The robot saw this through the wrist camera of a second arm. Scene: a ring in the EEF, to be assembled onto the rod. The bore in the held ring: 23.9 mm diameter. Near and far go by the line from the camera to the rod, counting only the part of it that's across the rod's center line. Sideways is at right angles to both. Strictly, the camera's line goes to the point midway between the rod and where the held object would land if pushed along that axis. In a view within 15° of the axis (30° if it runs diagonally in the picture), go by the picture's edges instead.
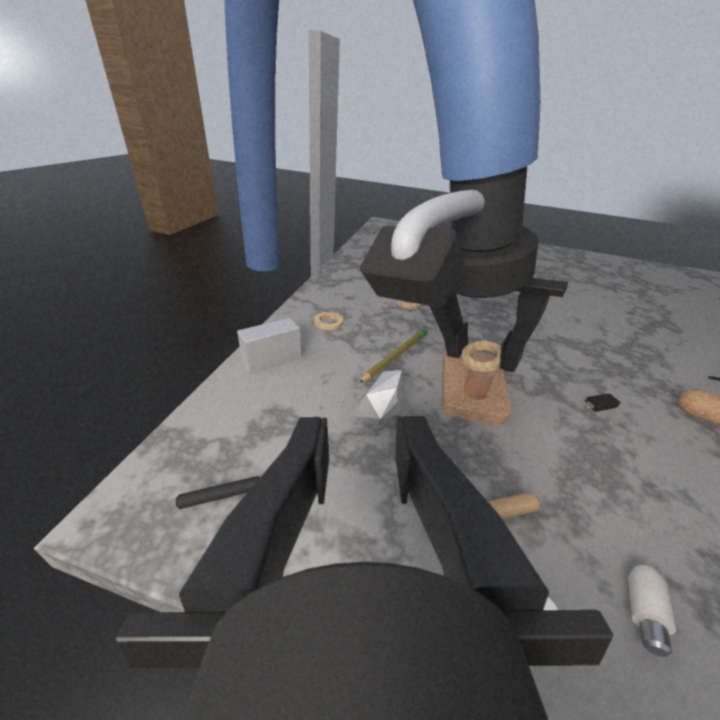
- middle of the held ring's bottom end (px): x=483, y=358
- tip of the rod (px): x=483, y=369
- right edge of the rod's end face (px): x=495, y=373
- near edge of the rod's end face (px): x=480, y=375
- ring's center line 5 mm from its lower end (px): x=483, y=354
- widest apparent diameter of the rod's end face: 25 px
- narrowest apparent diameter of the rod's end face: 14 px
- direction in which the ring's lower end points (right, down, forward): [0.20, 0.76, 0.62]
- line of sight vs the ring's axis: 49 degrees
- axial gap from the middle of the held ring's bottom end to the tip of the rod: 14.3 mm
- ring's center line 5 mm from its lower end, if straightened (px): x=484, y=353
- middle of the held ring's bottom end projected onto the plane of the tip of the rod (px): x=478, y=370
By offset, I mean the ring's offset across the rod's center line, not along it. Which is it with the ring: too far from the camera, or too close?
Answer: Too close to the camera, 4.5 mm.
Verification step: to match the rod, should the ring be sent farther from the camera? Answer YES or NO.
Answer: YES
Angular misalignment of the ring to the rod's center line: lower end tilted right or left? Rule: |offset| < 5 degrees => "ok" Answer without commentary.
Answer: right
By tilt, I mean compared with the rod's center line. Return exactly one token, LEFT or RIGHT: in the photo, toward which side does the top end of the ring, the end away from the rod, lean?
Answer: LEFT
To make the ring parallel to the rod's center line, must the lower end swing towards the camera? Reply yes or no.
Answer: yes
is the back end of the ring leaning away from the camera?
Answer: no
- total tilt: 16 degrees
